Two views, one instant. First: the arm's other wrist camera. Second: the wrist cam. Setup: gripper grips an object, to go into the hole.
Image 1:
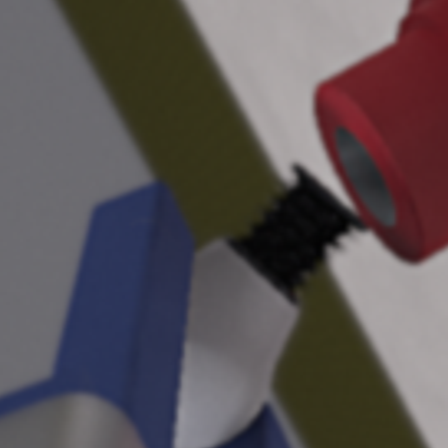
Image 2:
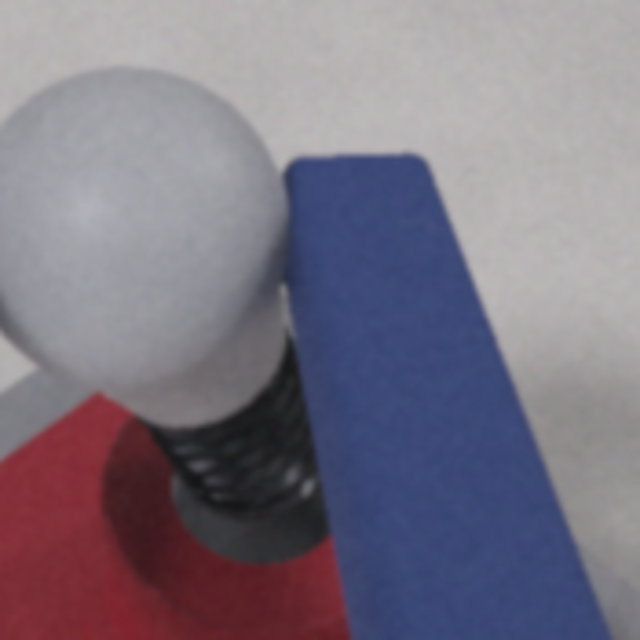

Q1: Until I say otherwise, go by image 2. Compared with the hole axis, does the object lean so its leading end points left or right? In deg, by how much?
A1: 22° right

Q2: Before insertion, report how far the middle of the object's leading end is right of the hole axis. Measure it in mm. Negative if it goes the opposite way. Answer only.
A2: 0
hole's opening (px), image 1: [365, 176]
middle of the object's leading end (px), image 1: [332, 194]
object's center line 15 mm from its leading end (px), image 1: [242, 294]
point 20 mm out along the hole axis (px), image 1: [212, 263]
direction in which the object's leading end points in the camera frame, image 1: [0.67, -0.74, -0.05]
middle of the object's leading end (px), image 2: [260, 453]
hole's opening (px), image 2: [258, 488]
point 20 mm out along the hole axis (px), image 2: [269, 320]
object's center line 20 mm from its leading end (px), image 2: [156, 278]
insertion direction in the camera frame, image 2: [0.03, 0.68, 0.73]
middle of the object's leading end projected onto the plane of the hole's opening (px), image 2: [258, 486]
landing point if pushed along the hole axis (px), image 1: [364, 176]
